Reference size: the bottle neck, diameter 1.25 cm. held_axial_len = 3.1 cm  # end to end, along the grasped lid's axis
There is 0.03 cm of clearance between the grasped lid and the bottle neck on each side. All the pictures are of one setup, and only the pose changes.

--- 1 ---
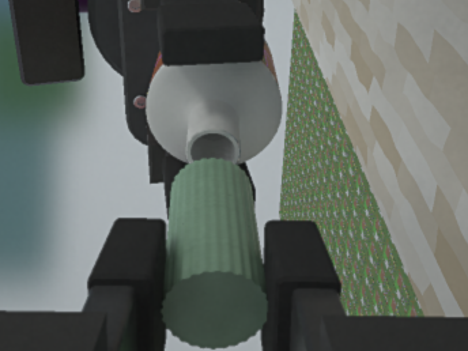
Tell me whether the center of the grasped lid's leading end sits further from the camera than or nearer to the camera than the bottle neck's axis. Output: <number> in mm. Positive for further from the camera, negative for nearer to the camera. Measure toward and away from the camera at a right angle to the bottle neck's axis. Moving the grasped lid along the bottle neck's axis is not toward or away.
2.0

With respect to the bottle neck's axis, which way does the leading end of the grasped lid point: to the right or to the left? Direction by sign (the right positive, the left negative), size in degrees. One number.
-2

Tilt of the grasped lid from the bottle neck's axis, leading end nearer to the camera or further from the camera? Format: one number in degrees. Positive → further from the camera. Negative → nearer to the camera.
1
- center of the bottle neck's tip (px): (213, 152)
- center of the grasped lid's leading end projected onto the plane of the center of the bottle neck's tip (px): (212, 159)

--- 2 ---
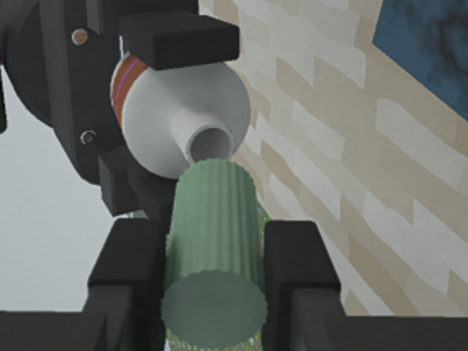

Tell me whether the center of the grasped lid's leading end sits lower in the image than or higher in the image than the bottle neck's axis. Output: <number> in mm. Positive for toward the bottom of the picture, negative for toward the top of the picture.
2.7

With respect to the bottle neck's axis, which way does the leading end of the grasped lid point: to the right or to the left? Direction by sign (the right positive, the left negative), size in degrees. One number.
18

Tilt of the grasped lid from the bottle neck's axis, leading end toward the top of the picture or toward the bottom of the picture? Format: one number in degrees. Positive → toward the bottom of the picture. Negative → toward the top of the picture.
-7
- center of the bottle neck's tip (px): (210, 147)
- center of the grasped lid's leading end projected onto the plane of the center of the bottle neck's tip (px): (195, 160)

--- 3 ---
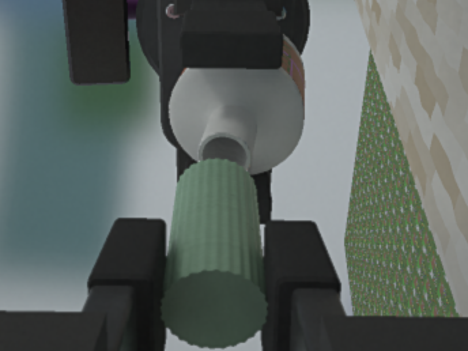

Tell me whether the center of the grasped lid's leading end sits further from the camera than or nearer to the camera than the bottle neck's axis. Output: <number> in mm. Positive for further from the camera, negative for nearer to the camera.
1.6

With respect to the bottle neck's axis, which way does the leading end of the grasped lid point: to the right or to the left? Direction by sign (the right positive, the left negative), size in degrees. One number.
-9
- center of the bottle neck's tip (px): (224, 156)
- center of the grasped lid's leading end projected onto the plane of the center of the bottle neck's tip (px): (224, 162)

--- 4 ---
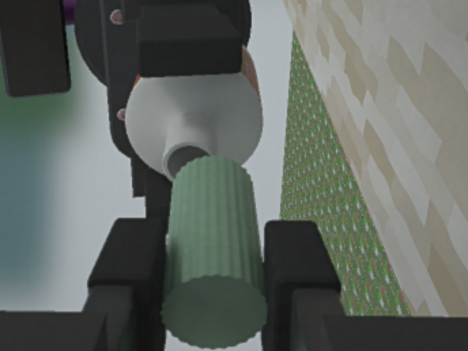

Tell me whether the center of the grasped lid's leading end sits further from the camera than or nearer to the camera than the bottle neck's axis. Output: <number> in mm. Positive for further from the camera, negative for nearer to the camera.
-0.7

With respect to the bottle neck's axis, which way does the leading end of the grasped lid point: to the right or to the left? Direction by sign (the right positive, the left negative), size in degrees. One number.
-2

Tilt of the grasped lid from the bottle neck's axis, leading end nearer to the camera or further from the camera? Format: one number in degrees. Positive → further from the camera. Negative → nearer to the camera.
-3
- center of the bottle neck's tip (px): (190, 165)
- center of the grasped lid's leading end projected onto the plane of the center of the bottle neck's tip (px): (213, 164)

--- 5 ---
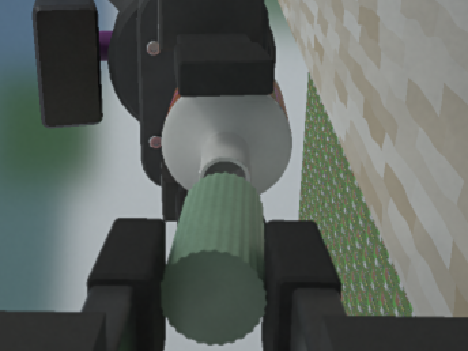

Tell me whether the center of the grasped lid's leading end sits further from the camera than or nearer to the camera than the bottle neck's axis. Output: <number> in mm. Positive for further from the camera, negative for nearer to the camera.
-0.3

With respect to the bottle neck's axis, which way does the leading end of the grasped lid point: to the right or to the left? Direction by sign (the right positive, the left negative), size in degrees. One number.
2

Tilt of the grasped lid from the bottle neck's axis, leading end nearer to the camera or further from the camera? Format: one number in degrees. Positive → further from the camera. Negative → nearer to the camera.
6
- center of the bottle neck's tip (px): (224, 180)
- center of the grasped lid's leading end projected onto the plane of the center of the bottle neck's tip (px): (225, 179)

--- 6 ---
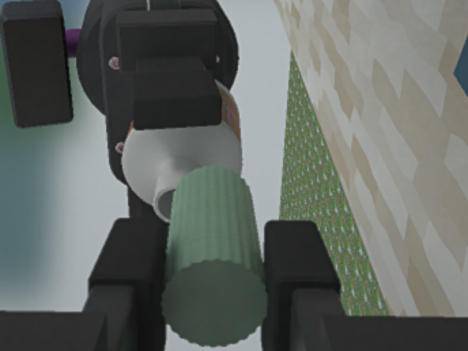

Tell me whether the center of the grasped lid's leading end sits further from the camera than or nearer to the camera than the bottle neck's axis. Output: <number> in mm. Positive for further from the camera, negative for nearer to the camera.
-18.0

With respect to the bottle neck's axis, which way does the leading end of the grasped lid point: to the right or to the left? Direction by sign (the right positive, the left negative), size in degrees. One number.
-1

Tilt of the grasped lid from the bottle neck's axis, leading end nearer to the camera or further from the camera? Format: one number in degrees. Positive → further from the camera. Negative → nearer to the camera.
6
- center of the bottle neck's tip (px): (177, 205)
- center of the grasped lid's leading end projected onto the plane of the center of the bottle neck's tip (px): (213, 148)

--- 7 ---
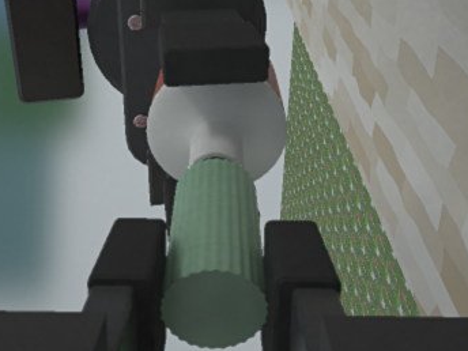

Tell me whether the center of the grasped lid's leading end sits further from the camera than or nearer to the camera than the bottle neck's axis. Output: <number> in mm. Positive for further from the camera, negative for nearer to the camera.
0.0

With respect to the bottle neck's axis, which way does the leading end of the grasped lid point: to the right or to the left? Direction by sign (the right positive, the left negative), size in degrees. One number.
0

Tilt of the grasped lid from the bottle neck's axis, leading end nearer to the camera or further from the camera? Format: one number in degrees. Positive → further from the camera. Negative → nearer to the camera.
0
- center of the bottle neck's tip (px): (216, 176)
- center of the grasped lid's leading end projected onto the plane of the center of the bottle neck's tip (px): (216, 176)

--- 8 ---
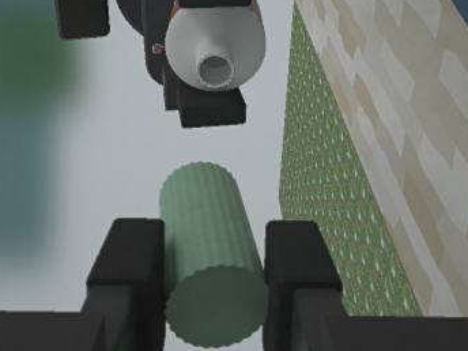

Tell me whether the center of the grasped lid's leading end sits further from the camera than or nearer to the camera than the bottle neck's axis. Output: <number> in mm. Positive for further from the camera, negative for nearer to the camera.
-1.1

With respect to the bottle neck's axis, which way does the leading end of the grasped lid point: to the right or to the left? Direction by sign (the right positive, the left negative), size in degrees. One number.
-8

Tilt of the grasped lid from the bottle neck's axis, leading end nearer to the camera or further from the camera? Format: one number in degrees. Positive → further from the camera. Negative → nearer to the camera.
6
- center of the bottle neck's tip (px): (215, 70)
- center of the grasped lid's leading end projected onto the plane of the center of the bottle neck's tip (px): (207, 67)
